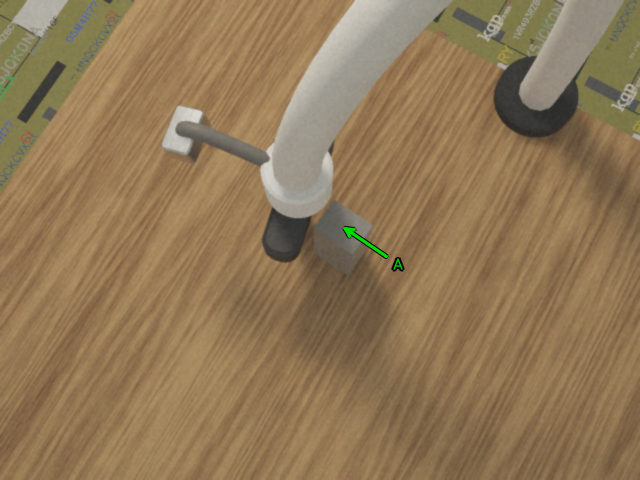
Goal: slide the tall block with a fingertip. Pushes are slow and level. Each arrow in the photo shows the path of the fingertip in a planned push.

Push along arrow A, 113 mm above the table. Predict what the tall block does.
It starts to tip over.
